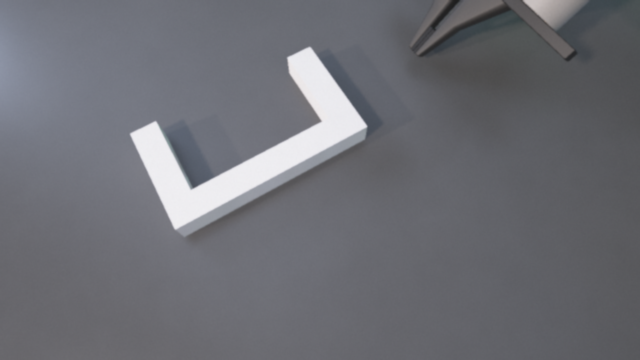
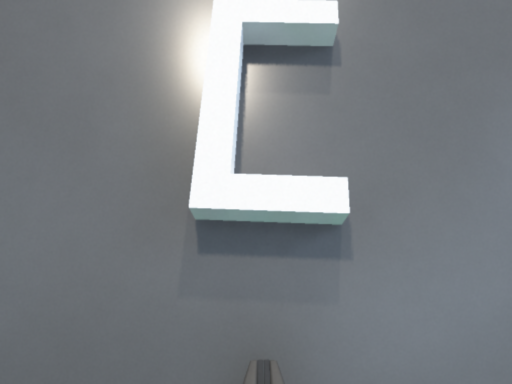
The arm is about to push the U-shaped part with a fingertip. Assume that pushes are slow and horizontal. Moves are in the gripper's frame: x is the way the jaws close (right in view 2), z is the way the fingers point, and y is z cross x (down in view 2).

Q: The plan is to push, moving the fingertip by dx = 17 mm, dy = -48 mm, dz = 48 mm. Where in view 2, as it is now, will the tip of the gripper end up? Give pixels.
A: (303, 184)

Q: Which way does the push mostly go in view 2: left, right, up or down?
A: up

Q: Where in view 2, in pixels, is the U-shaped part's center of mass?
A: (251, 100)

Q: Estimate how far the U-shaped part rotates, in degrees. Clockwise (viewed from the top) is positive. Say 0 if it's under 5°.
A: -7
